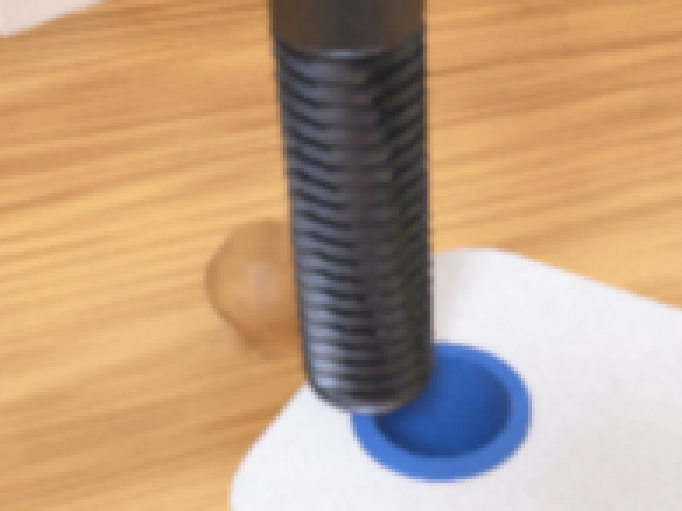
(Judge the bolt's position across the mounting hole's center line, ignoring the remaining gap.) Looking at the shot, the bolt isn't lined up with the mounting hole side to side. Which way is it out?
Left
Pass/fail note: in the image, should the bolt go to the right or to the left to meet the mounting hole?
To the right
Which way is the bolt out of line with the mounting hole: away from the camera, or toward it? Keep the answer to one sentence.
It is out of line away from the camera.
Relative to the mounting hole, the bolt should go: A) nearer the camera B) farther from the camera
A
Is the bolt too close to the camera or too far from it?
Too far
